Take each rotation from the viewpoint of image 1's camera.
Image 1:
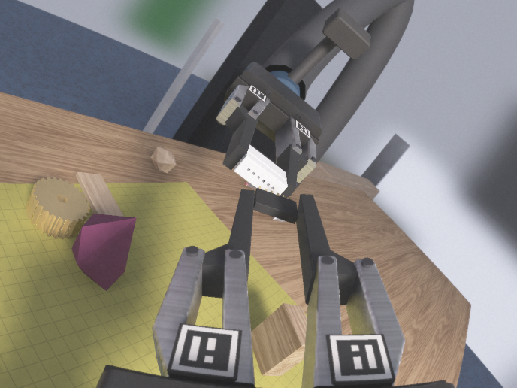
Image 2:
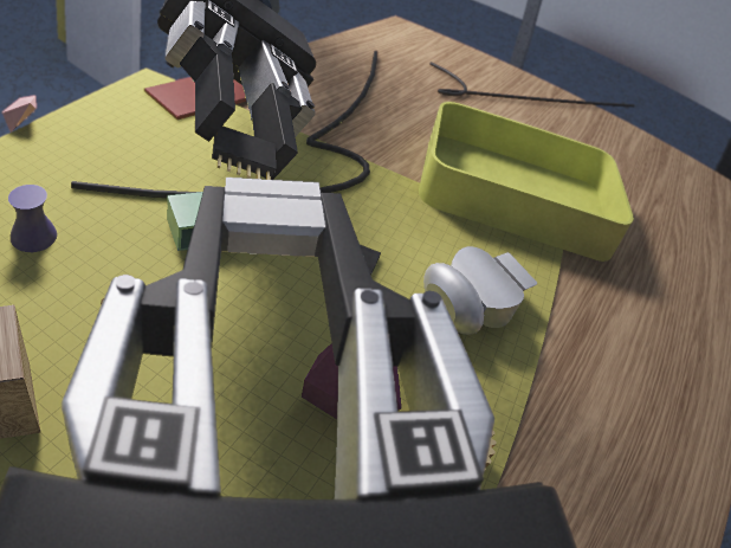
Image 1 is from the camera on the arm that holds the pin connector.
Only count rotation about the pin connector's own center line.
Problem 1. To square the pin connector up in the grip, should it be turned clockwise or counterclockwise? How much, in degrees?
16.3 degrees counterclockwise
